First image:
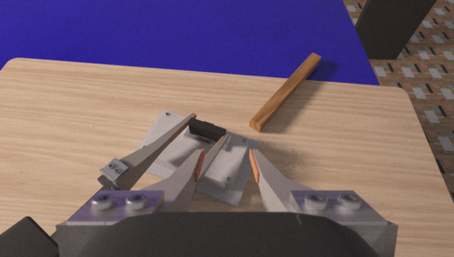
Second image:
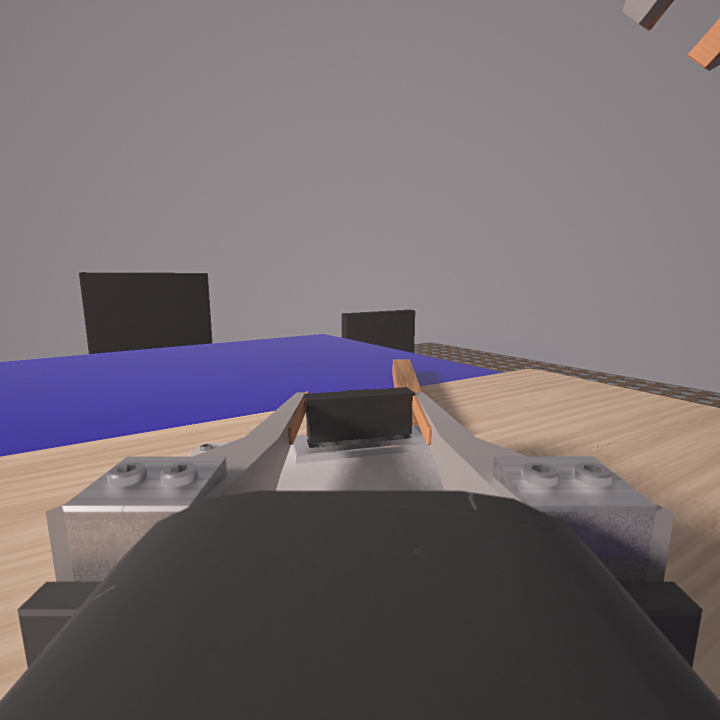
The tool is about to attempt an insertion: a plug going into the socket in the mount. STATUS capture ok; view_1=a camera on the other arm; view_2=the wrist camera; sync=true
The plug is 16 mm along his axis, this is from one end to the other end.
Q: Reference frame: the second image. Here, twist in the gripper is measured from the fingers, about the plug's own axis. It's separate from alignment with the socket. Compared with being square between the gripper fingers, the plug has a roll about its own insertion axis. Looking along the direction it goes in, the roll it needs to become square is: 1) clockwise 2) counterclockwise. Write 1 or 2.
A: 1
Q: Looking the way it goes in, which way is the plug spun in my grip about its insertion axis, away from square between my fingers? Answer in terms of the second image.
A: Counterclockwise
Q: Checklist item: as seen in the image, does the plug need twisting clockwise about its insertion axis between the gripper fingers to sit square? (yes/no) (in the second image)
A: Yes
